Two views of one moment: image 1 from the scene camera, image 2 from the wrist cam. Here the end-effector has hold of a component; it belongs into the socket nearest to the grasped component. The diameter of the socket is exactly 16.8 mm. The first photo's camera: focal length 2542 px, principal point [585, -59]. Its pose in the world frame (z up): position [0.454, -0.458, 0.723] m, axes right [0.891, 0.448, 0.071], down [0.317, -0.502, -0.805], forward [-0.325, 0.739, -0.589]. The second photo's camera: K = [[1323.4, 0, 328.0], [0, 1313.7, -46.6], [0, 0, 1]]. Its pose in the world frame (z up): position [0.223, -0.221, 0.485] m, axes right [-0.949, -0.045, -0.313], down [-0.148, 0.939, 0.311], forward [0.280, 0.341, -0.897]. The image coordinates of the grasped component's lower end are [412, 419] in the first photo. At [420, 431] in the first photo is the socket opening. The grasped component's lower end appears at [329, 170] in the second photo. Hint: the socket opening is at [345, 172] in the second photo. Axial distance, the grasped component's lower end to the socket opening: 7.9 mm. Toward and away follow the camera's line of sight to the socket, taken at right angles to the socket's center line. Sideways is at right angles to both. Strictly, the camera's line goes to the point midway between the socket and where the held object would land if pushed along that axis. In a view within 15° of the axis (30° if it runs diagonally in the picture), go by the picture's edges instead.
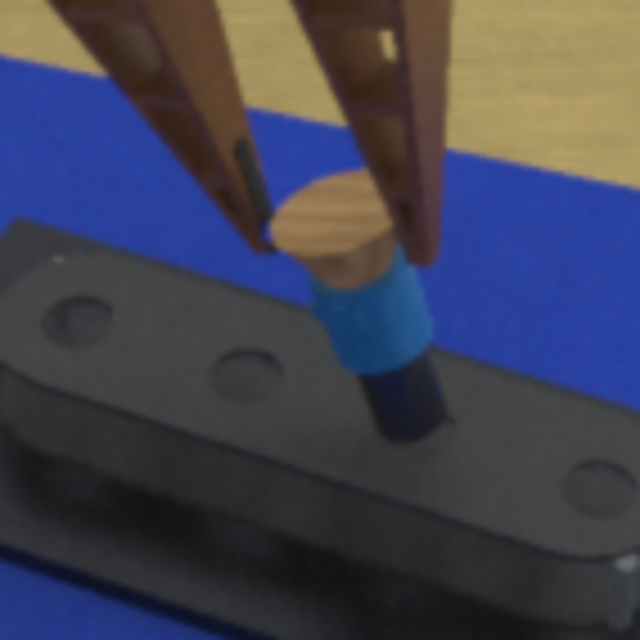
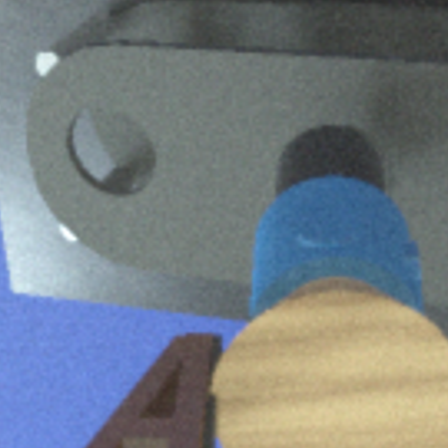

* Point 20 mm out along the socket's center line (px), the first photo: [423, 367]
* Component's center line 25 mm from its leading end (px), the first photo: [380, 329]
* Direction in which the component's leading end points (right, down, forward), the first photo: [0.24, 0.85, 0.47]
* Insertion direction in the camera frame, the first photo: [-0.07, 0.80, 0.59]
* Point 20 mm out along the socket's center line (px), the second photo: [304, 234]
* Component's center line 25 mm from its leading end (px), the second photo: [333, 257]
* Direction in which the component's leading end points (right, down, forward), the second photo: [-0.02, -0.32, 0.95]
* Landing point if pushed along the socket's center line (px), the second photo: [344, 148]
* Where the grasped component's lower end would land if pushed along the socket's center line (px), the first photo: [411, 444]
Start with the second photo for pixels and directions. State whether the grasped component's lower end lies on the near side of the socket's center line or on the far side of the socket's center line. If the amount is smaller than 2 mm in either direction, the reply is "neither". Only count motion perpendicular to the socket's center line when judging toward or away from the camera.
Near side
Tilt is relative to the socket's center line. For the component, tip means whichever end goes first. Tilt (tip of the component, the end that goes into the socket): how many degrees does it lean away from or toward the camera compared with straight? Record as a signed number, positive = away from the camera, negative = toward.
10.4°
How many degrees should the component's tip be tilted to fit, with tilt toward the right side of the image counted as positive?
16.4°
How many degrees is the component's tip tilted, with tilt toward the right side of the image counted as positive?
-16.4°
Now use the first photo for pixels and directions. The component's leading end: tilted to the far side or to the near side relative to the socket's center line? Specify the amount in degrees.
7.8° to the near side
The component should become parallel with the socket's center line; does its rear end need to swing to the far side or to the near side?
Near side
